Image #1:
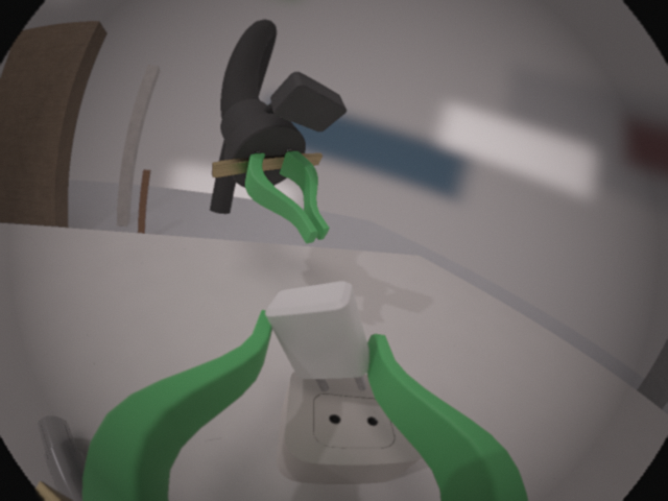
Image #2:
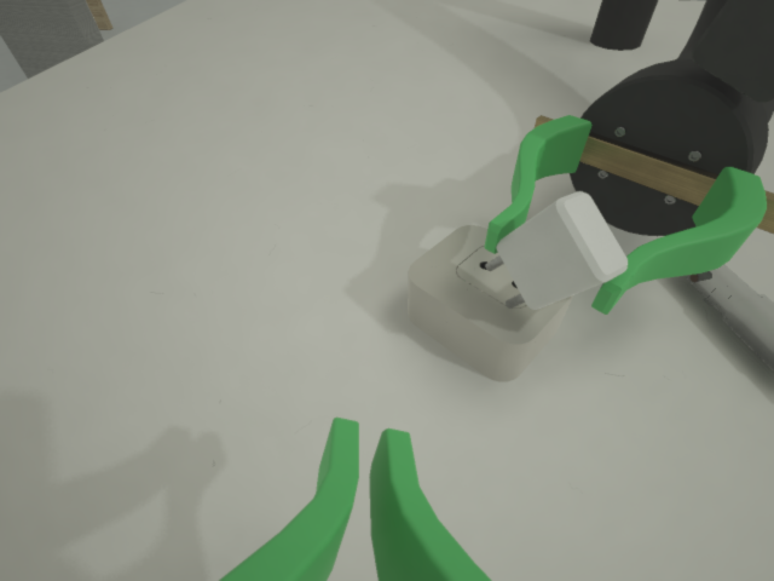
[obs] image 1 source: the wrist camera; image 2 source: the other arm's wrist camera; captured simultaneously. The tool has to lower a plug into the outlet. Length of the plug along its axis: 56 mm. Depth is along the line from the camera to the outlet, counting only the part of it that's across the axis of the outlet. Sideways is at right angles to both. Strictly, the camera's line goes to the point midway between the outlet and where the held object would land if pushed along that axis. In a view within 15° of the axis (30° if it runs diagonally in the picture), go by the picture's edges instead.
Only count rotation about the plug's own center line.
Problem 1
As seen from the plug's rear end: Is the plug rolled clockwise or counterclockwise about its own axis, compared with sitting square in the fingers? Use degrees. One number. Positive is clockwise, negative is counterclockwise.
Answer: 14
